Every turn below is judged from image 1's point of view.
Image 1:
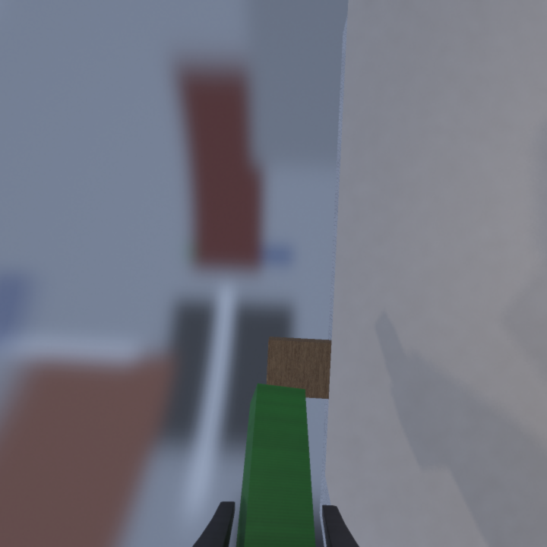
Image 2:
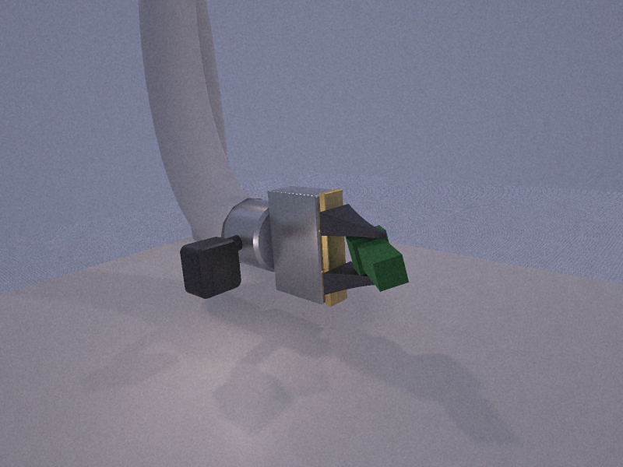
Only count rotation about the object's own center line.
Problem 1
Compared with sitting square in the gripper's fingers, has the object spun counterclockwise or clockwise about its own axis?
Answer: clockwise

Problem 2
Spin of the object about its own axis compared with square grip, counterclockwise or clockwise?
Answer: clockwise

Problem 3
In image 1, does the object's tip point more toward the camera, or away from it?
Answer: away
